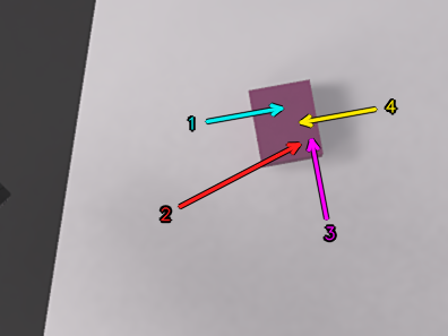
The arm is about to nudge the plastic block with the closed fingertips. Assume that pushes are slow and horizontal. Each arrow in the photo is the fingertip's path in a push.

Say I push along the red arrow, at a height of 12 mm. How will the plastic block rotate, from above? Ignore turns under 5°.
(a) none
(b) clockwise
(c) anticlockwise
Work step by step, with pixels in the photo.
The push goes from [180, 206] to [298, 144].
In the photo, it goes mostly right.
The center of mass is at [285, 124].
The push's line passes below the center of mass.
Pushing right, below the center of mass, turns it counterclockwise.
Answer: c
